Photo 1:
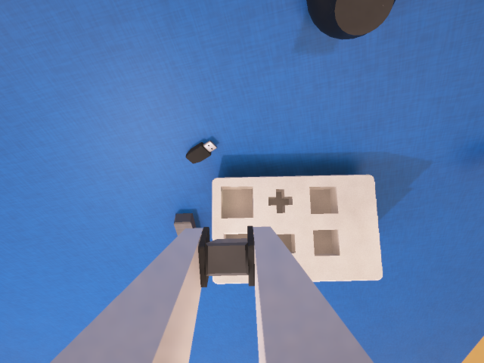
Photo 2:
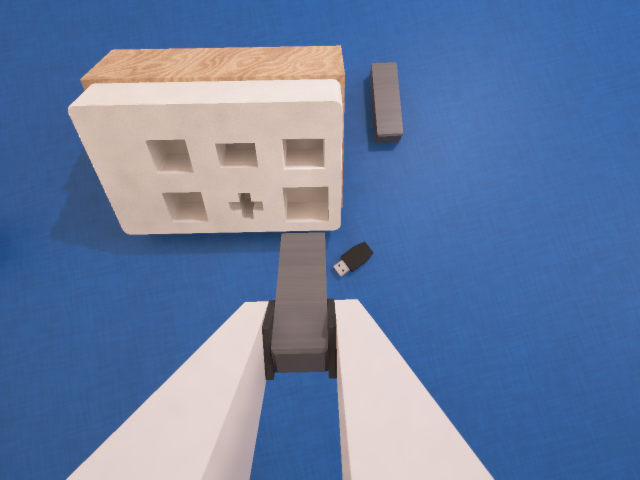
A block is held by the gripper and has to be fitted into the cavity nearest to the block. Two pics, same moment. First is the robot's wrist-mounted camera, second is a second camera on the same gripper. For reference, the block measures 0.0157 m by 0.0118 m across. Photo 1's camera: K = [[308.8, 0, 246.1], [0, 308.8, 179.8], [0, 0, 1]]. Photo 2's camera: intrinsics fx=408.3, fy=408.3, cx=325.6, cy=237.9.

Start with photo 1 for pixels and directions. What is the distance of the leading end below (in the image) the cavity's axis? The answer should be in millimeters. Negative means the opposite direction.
-0.2

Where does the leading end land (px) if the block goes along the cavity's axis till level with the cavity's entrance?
(235, 244)

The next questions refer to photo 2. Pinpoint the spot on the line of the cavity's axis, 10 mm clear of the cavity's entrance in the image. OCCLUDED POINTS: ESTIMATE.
(303, 165)

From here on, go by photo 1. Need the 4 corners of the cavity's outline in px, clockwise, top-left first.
(224, 234), (251, 233), (251, 255), (224, 256)

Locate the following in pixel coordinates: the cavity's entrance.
(237, 244)

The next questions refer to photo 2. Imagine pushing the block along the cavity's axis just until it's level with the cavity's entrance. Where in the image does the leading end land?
(306, 154)

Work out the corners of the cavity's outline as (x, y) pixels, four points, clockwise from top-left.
(282, 140), (323, 139), (324, 167), (284, 168)

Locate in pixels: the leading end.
(304, 243)

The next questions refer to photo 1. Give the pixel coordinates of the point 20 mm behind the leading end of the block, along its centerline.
(230, 253)

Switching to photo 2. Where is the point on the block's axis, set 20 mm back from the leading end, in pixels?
(302, 283)

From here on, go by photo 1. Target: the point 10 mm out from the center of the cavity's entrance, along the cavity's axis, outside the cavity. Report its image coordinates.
(237, 245)

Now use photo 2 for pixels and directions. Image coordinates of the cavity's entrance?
(303, 154)

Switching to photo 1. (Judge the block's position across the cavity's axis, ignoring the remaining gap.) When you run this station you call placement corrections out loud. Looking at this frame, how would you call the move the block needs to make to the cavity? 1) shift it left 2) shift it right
2

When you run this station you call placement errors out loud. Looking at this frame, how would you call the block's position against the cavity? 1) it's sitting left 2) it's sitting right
1

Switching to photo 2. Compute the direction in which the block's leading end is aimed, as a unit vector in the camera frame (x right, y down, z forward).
[-0.02, -0.67, 0.74]

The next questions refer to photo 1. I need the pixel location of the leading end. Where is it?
(232, 250)

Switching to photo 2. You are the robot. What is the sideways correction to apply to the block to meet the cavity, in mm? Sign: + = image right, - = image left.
-1.4 mm
